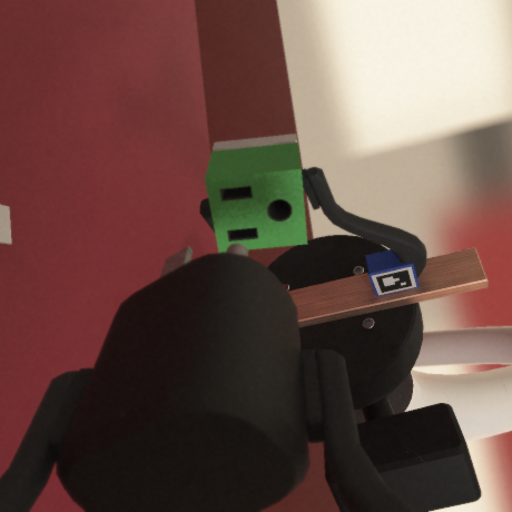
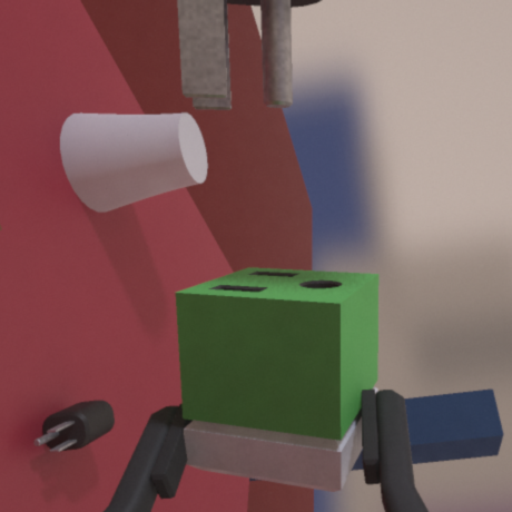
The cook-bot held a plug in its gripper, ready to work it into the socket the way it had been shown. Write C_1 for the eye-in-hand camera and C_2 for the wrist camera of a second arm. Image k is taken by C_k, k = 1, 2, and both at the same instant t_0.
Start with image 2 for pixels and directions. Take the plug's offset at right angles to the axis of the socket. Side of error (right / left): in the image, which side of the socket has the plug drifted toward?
Left

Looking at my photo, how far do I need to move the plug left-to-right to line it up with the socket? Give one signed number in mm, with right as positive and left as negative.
+6.4 mm

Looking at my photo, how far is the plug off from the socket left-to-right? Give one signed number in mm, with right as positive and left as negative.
-6.4 mm

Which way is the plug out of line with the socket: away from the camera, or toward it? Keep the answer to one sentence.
It is out of line away from the camera.

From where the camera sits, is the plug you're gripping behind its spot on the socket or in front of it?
Behind
